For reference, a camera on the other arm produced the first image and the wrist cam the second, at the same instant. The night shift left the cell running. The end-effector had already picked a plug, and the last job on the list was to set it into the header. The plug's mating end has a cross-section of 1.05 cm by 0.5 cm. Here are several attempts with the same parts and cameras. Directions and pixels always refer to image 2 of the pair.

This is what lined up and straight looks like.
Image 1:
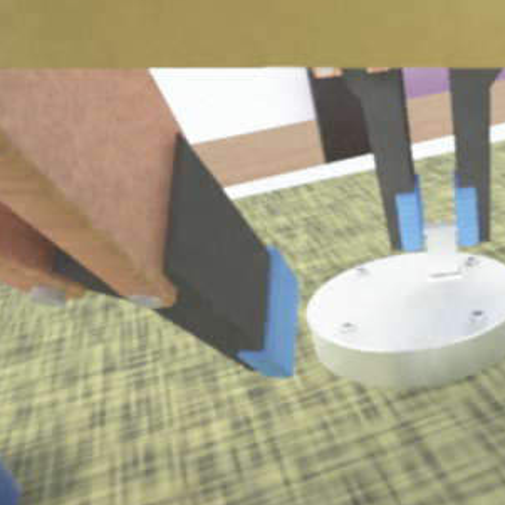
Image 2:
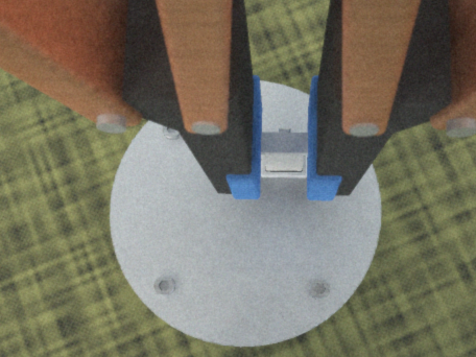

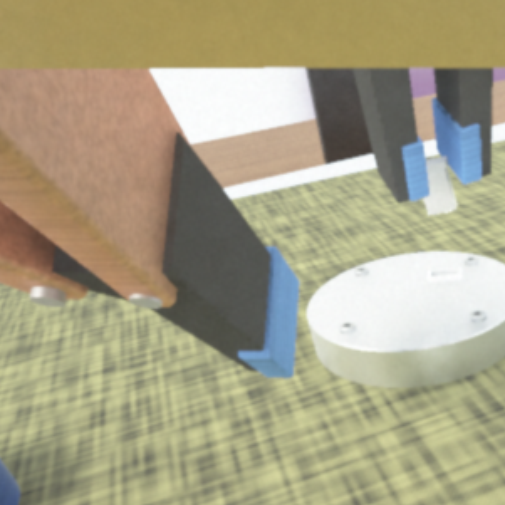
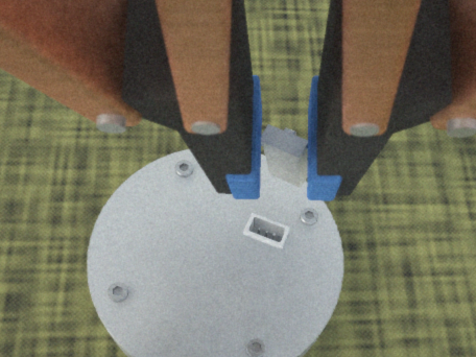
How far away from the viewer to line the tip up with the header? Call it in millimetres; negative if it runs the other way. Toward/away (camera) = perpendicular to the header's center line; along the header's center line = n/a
-8.8

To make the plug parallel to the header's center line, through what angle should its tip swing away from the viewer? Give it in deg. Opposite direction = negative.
-3.6

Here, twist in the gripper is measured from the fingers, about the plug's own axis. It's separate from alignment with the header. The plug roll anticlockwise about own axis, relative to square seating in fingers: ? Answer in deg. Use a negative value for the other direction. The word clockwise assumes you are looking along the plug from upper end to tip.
-27.9

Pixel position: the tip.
x=288, y=174

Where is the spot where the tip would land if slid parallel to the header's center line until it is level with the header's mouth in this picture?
x=281, y=207

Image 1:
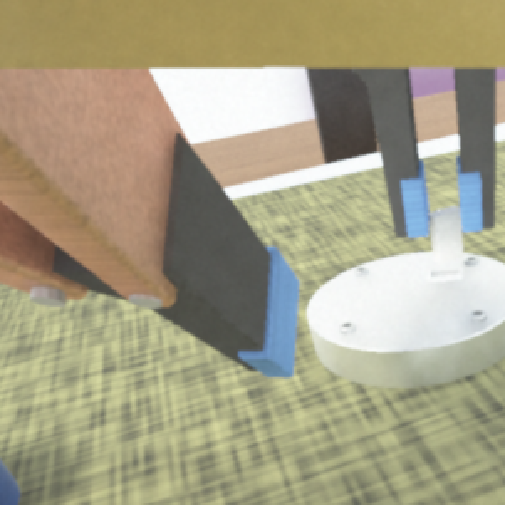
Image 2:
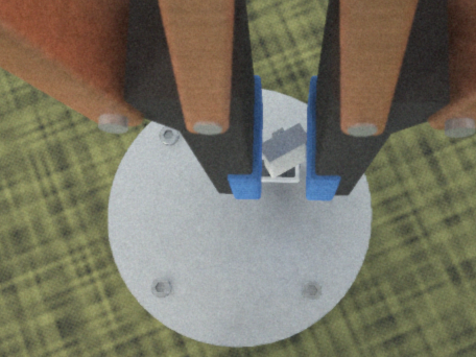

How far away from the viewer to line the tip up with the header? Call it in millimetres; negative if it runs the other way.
-0.1

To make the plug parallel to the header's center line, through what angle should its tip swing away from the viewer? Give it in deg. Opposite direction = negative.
0.2

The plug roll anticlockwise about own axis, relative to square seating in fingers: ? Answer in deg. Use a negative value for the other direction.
30.4

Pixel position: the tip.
x=284, y=162

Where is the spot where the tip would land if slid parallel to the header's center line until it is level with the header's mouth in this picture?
x=284, y=168
